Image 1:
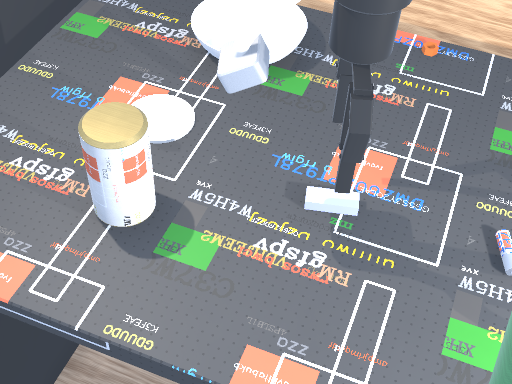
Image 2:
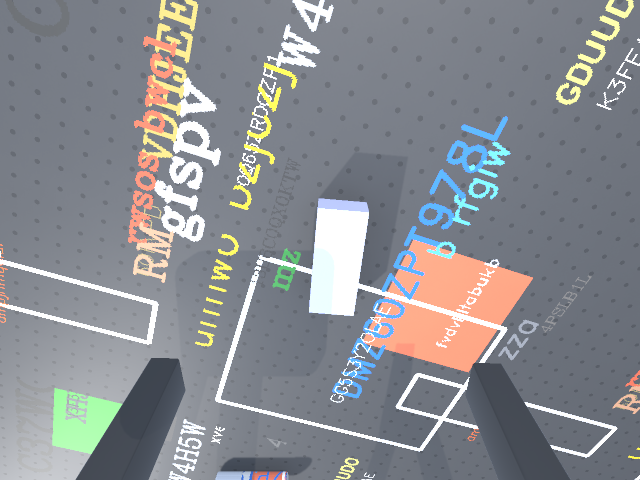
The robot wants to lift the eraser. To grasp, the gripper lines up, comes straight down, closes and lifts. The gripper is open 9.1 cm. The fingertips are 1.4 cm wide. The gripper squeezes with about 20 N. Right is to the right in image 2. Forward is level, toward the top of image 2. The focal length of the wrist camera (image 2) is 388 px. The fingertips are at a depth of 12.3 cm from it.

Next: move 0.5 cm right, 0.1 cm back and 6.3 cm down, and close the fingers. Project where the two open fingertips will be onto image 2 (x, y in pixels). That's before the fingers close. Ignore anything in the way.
[239, 274] and [436, 276]

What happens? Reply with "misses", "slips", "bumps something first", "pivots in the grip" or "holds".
misses

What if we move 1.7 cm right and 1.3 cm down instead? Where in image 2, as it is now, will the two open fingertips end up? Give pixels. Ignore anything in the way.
[244, 347] and [506, 351]

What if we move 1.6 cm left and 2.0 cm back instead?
[145, 418] and [411, 423]

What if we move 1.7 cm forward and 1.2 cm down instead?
[186, 308] and [465, 311]
